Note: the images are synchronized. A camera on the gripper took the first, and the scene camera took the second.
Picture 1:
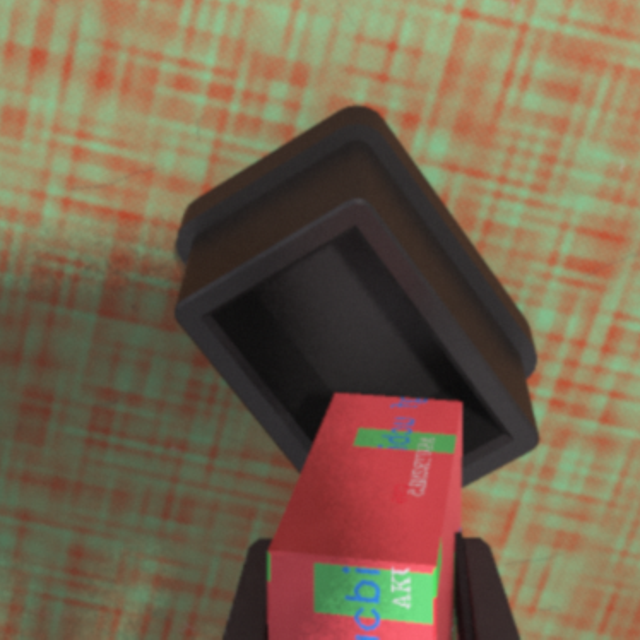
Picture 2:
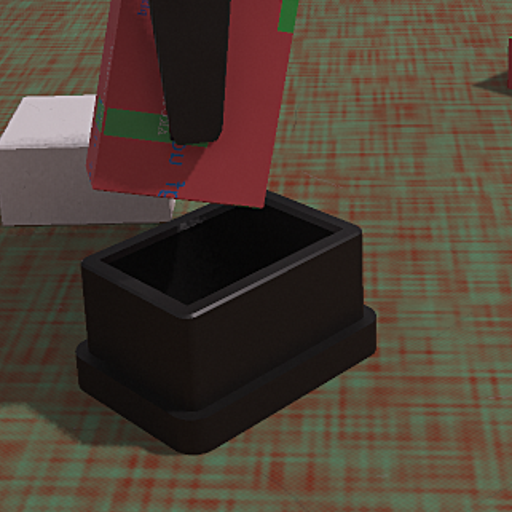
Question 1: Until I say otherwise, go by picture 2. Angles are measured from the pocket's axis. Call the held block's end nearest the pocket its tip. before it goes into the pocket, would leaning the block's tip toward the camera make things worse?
yes
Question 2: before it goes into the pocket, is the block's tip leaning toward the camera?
yes
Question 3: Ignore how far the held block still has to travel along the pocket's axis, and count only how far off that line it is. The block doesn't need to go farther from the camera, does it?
Yes, it does.
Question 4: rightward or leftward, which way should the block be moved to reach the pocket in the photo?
rightward
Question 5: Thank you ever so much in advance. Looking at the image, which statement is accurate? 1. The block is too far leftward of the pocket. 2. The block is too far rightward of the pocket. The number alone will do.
1
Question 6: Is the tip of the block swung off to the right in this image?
No.
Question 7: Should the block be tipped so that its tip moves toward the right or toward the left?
Its tip should move toward the right.
